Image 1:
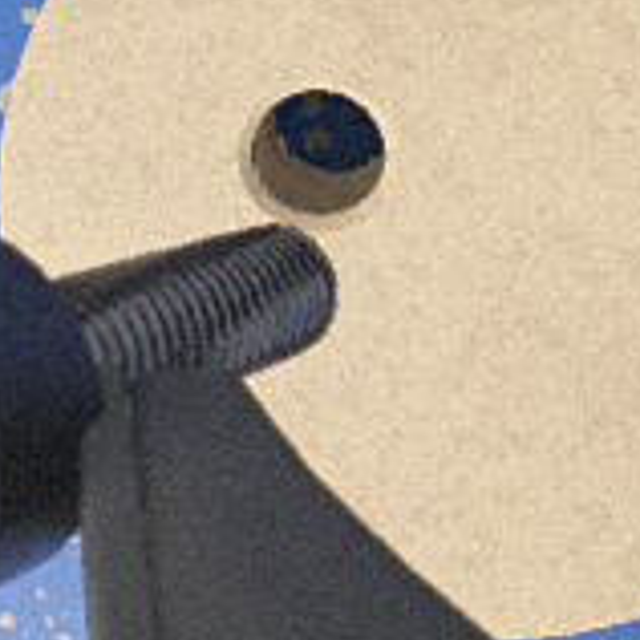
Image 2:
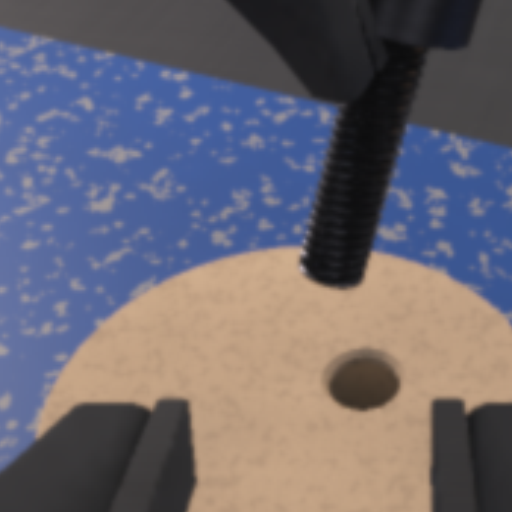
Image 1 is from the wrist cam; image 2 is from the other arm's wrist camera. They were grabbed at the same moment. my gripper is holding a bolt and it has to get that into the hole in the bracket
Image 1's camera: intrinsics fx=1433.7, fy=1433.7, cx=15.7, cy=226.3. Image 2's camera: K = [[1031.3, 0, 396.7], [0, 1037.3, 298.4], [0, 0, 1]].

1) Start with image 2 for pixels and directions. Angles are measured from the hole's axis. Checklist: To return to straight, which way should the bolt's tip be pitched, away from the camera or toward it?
The tip should be pitched 13° away from the camera.
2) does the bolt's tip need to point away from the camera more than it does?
yes
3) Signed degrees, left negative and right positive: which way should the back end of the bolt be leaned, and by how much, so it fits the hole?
-17°
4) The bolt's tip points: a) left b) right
a
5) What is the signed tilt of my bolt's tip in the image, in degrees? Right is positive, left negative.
-17°
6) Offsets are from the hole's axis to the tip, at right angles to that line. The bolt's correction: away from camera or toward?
Toward the camera.
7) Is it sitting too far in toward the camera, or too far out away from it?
Too far out away from it
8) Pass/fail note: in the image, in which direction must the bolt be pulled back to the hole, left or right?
Right
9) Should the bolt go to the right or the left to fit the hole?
It should go to the right.
